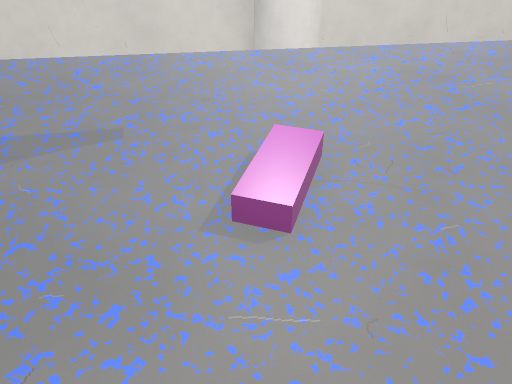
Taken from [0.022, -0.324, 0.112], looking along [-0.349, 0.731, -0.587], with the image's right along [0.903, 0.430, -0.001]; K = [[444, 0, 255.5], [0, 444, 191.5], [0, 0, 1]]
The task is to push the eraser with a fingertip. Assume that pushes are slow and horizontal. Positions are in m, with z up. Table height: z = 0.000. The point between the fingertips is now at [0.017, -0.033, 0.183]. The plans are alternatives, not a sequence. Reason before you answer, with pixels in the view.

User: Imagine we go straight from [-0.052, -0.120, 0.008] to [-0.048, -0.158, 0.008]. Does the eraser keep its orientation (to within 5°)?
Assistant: Center of mass: [282, 172]
Path: [295, 111] to [273, 146]
Looking along the push, its line passes 0.010 m right of the center of mass.
Pushing on the right turns it counterclockwise.
Answer: No.

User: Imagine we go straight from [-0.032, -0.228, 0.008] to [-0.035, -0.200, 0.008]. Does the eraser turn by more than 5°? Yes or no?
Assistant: Center of mass: [282, 172]
Path: [232, 249] to [261, 202]
The line of the push goes through the center of mass.
That leaves almost no lever to turn it.
Answer: No

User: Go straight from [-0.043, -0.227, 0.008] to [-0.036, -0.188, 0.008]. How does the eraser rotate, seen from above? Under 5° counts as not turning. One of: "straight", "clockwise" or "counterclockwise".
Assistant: Center of mass: [282, 172]
Path: [207, 239] to [270, 185]
Looking along the push, its line passes 0.002 m right of the center of mass.
That leaves almost no lever to turn it.
Answer: straight

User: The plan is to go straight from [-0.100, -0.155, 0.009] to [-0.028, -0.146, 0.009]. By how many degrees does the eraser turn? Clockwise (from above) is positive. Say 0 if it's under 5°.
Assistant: Center of mass: [282, 172]
Path: [182, 120] to [321, 141]
Looking along the push, its line passes 0.028 m left of the center of mass.
Pushing on the left turns it clockwise.
Answer: 39
